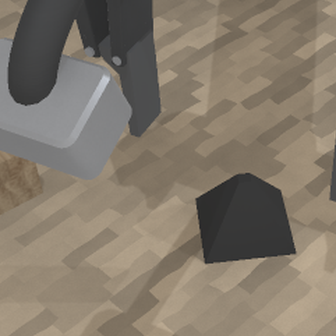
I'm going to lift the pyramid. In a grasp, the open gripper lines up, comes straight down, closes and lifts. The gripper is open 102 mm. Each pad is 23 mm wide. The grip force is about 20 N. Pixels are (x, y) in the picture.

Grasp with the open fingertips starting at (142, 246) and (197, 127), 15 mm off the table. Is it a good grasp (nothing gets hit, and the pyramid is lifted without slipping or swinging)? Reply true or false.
false
